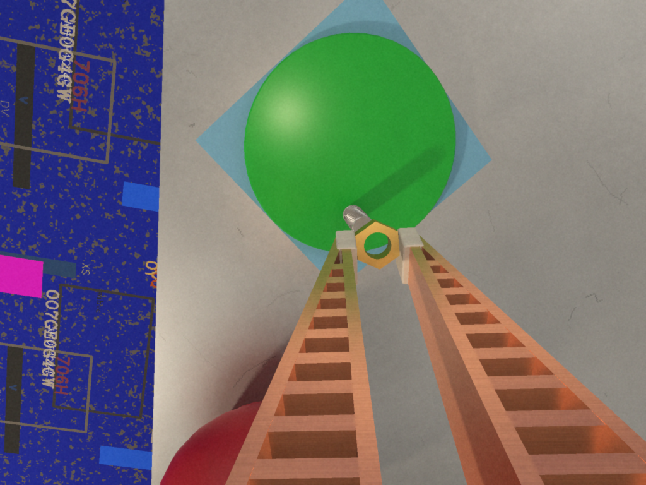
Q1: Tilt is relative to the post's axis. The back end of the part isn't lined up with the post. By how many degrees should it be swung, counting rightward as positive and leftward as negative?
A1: +8.2°
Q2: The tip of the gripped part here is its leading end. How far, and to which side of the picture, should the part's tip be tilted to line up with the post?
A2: 8.2° to the left
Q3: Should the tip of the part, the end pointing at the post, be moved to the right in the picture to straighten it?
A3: No
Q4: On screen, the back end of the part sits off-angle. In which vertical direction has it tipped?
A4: Up
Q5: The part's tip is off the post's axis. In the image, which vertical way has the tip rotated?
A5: Down
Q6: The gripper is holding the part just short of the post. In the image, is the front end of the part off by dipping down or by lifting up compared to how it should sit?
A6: down
